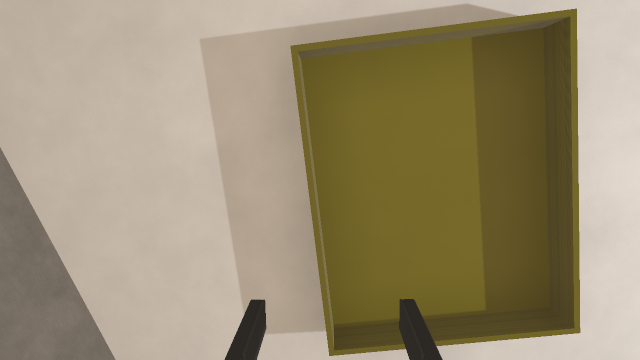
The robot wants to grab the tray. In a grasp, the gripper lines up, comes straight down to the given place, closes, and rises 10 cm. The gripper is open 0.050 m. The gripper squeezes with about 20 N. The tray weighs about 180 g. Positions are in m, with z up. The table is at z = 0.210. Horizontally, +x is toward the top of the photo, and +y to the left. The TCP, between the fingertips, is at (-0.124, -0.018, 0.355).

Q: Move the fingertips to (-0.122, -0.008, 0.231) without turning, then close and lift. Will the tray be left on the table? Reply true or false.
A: false

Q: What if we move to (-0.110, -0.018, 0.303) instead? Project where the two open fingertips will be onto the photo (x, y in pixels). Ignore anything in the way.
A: (282, 234) and (381, 234)

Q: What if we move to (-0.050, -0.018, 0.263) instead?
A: (289, 115) and (374, 114)
